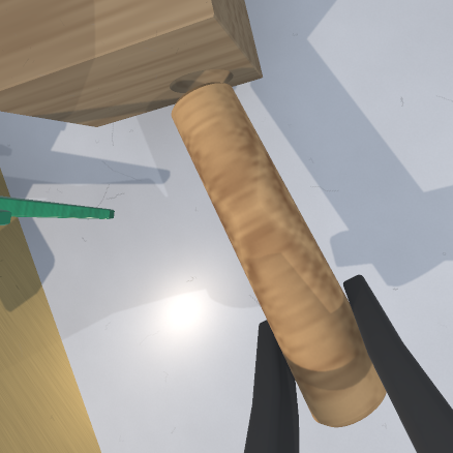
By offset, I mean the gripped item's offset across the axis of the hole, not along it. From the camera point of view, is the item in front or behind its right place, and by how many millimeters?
In front, 5.6 mm

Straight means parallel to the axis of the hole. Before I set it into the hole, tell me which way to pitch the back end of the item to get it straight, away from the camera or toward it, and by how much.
Away from the camera by 10.8°

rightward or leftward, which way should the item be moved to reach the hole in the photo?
rightward

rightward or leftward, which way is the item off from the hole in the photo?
leftward

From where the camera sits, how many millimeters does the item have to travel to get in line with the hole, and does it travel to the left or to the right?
1.8 mm, to the right

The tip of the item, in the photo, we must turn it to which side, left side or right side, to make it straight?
right

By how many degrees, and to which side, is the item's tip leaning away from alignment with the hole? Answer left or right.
13.4 degrees, left

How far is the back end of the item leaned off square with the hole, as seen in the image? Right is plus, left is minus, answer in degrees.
13.4°
